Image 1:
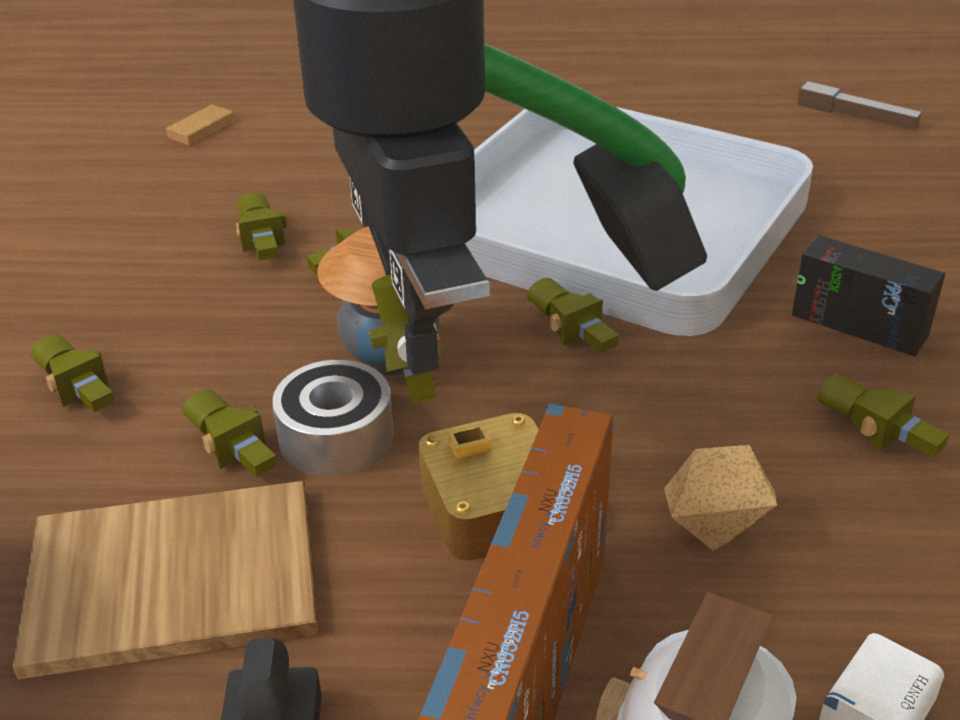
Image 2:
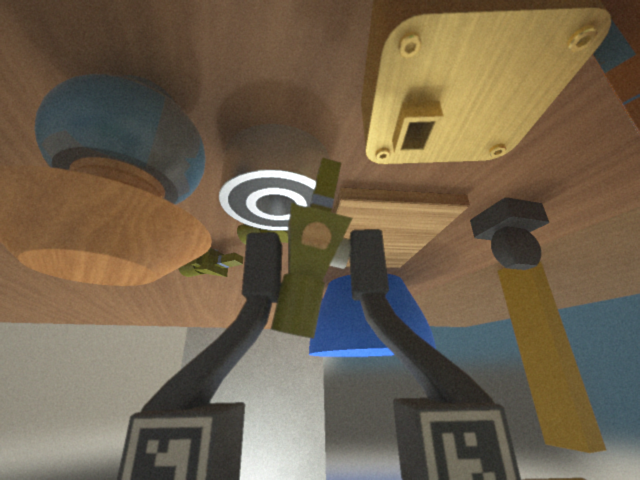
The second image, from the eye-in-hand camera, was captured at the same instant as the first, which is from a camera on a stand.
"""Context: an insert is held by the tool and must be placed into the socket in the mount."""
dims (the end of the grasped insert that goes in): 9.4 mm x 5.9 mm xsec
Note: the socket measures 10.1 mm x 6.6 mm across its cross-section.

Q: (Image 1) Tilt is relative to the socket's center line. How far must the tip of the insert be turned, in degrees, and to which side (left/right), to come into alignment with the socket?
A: 10.5 degrees, left

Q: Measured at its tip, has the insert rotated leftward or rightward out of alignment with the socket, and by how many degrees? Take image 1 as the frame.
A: Rightward, 10.5°

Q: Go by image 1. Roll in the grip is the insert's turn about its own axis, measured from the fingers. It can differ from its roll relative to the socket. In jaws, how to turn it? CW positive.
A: -10.3°

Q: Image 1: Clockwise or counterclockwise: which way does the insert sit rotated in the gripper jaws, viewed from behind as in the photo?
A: Clockwise

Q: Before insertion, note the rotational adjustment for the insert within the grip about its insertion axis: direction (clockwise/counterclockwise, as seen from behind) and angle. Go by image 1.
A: Counterclockwise, 10.3°

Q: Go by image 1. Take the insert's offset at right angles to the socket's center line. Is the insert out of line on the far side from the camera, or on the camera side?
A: On the far side from the camera, 20.8 mm.

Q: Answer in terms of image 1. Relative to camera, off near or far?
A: Far

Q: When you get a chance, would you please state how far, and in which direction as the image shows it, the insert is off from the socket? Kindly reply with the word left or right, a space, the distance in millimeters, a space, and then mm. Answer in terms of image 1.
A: left 15.9 mm

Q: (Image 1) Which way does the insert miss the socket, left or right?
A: left

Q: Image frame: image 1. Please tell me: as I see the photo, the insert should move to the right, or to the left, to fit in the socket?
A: To the right

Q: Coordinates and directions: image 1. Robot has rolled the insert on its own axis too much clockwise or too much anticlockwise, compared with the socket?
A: clockwise

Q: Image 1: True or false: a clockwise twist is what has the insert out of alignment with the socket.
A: True

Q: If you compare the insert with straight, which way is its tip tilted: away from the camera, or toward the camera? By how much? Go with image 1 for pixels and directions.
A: Toward the camera, 10.7 degrees

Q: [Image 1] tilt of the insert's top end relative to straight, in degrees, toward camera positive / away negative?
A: -10.7°
